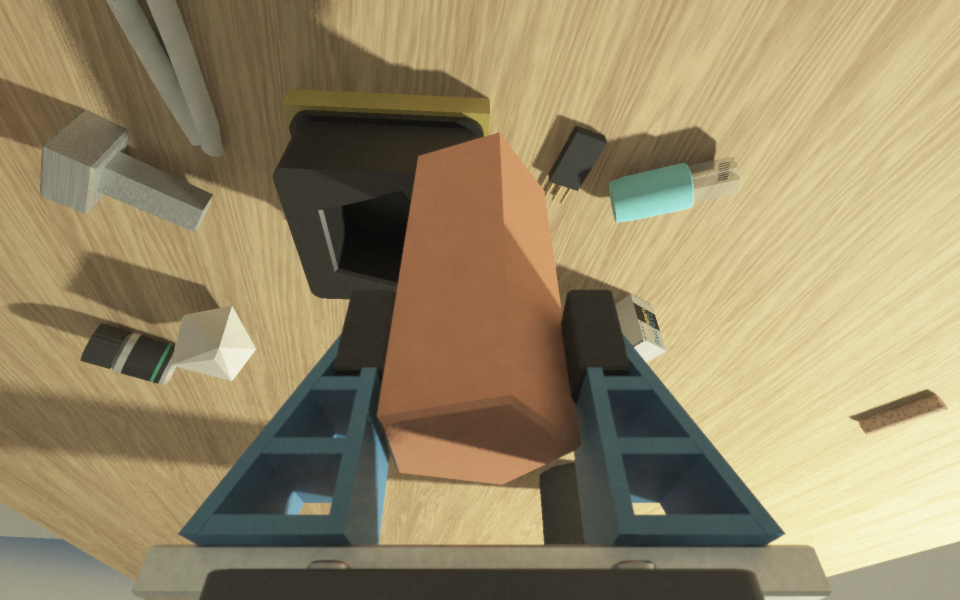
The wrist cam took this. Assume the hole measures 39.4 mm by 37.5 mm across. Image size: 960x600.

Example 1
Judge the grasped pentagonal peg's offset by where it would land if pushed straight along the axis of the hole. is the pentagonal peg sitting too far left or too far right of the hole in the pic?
too far right

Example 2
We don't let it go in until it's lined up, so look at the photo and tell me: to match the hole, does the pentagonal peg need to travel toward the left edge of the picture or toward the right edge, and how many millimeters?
Toward the left edge, 24.8 mm

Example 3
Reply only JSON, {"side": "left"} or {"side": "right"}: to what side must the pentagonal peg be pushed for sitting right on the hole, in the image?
{"side": "left"}

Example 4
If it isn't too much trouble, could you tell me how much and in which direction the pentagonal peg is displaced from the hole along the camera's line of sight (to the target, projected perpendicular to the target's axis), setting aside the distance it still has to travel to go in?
26.0 mm toward the camera

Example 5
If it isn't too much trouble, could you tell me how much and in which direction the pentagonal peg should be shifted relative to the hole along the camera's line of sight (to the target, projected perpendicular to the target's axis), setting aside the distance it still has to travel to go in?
26.0 mm away from the camera

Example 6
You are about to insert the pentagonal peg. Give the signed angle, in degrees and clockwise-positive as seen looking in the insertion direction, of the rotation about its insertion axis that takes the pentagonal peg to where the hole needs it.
+3°

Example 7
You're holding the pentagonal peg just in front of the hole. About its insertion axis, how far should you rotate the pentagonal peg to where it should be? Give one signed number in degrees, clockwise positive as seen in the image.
+3°

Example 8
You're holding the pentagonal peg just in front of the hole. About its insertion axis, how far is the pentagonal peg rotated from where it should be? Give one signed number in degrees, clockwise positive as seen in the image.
-3°
